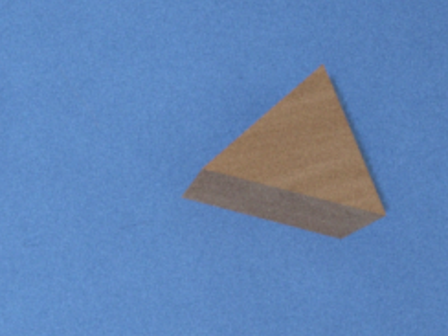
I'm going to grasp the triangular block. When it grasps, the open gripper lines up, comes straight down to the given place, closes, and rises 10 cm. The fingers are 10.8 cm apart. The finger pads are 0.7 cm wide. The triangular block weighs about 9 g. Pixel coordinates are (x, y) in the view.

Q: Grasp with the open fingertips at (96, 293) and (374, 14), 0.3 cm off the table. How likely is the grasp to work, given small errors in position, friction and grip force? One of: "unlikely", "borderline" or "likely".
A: likely
